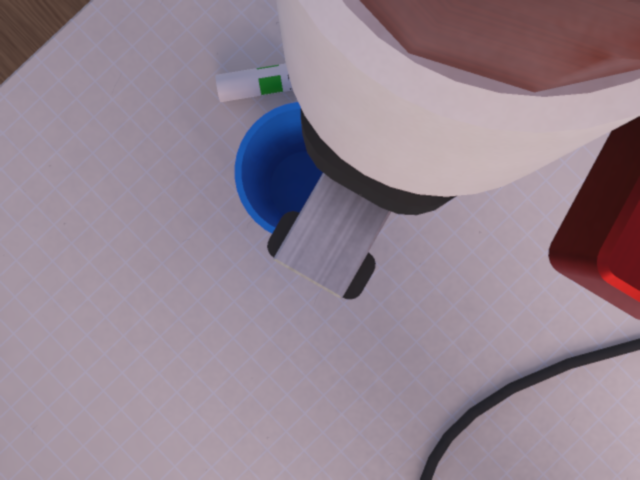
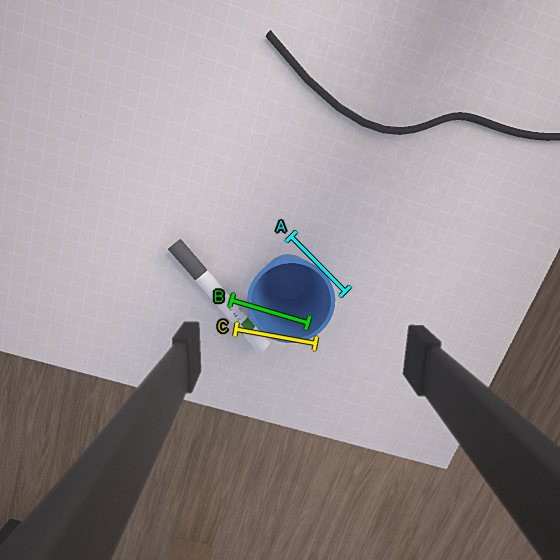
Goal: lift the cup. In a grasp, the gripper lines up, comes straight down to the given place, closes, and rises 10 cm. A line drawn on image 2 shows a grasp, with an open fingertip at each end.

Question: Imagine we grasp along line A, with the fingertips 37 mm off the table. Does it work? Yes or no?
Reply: No
